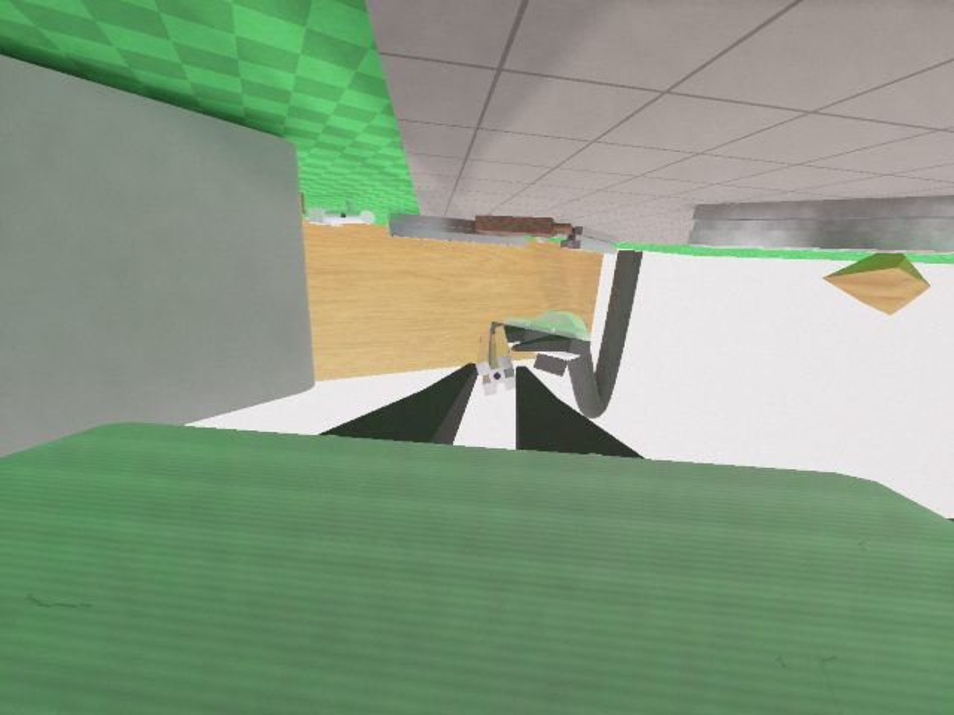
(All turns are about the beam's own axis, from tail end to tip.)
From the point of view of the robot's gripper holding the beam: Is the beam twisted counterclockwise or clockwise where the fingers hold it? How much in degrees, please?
Counterclockwise, 18°
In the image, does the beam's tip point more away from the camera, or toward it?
Away
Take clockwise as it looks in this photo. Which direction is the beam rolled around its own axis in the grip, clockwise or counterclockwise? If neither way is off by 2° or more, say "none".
Counterclockwise
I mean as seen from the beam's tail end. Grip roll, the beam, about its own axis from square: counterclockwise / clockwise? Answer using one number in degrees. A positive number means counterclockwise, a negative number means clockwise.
18
